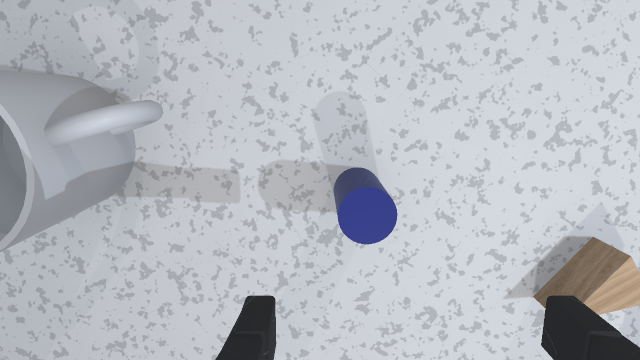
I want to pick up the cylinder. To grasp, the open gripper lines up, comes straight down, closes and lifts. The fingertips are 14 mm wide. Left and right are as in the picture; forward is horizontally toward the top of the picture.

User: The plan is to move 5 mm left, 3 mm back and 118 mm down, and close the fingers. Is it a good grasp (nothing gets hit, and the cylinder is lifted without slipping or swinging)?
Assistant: Yes
